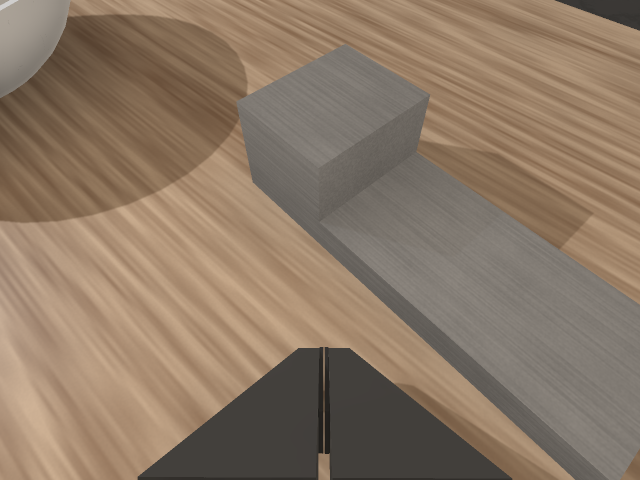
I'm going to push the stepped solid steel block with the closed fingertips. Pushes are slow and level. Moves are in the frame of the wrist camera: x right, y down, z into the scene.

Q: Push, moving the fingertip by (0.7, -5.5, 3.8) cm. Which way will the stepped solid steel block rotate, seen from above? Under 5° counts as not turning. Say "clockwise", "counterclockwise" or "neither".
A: clockwise

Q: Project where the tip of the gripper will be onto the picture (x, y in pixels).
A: (343, 184)

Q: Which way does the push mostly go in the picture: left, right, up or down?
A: up

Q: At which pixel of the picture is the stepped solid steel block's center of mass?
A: (398, 205)

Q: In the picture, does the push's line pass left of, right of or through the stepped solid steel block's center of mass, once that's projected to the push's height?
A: Left of it
